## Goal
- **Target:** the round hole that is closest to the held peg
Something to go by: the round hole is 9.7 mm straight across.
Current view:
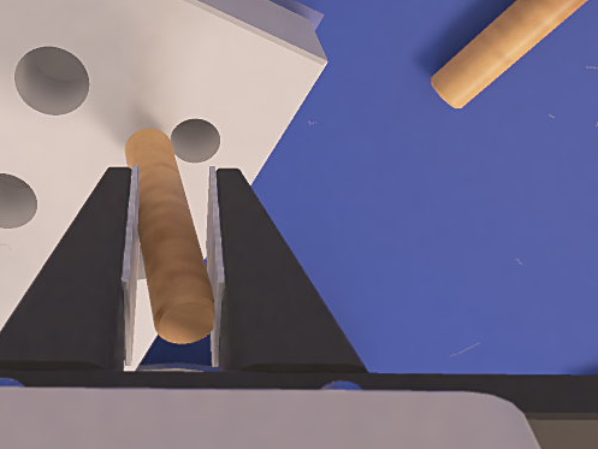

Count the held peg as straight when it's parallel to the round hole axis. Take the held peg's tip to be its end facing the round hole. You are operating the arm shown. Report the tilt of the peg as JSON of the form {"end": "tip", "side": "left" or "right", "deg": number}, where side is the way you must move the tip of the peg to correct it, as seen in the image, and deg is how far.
{"end": "tip", "side": "right", "deg": 8}
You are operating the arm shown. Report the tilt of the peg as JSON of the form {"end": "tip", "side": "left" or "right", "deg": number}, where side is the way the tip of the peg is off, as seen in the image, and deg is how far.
{"end": "tip", "side": "left", "deg": 8}
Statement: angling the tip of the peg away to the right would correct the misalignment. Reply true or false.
true
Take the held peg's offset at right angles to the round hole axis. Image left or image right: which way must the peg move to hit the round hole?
Image right
